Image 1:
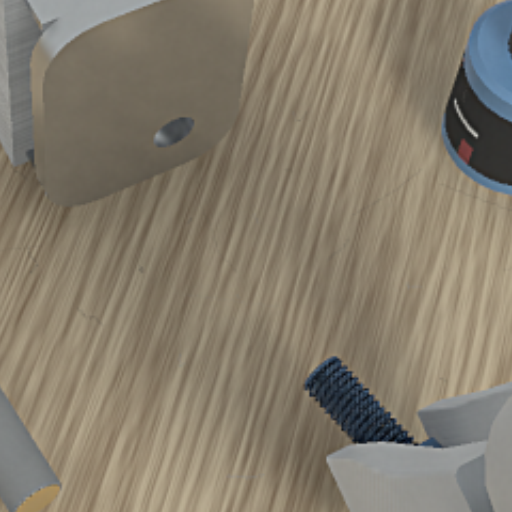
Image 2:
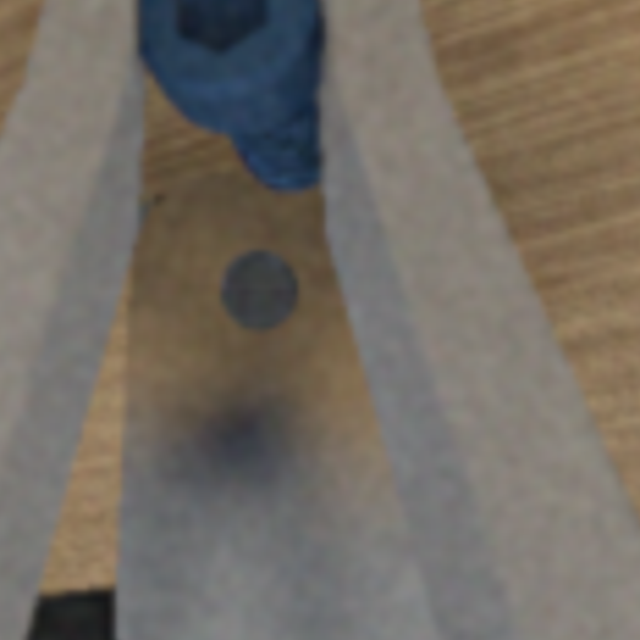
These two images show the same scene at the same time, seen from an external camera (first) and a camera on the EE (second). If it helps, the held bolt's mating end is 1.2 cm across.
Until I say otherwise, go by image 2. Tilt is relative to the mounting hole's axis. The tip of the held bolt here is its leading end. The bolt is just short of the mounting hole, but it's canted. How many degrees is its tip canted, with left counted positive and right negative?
-11°
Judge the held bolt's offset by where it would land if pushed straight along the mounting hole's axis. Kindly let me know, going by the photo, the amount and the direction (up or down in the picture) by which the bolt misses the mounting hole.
Down, 4.5 mm
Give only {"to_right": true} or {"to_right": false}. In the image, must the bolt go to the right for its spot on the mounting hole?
{"to_right": false}
